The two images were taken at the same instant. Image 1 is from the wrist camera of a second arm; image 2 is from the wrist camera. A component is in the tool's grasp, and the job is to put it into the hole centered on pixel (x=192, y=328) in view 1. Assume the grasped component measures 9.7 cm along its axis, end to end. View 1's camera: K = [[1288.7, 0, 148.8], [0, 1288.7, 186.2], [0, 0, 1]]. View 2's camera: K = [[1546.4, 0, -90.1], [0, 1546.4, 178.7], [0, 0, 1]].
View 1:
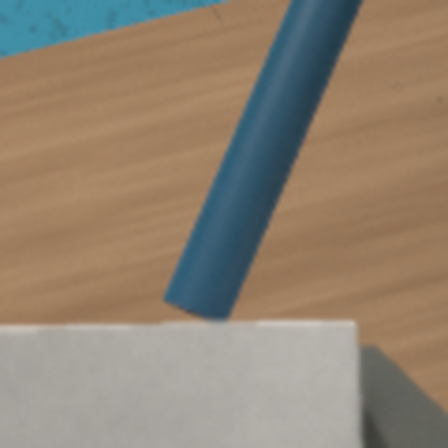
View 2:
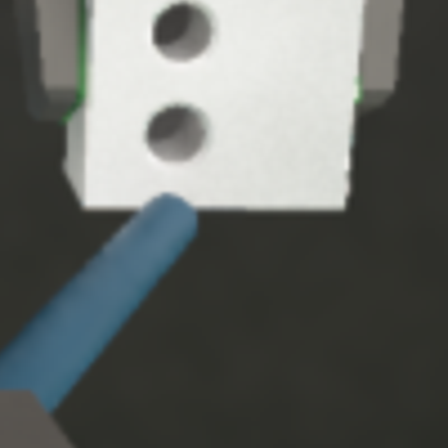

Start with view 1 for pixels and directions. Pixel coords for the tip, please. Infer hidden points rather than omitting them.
(193,313)
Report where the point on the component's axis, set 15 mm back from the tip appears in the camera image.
(256,165)
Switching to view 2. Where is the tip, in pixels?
(169,220)
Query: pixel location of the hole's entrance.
(176,137)
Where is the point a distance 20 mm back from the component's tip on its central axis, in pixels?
(121,274)
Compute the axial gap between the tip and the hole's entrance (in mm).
1.5
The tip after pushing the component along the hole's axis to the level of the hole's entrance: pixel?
(166,217)
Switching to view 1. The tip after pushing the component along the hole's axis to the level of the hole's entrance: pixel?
(194,329)
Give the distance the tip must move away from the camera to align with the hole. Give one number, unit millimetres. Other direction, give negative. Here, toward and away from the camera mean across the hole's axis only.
-9.2
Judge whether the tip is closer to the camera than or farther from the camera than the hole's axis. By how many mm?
9.2 mm farther
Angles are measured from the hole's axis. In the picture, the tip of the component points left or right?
left
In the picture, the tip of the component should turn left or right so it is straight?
right
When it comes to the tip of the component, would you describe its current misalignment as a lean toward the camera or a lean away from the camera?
Toward
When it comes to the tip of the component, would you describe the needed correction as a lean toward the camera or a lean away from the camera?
Away
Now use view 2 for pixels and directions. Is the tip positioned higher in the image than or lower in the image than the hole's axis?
lower
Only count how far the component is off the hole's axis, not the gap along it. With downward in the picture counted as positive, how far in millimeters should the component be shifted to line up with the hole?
-9.1 mm
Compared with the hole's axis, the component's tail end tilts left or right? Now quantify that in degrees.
24 degrees left
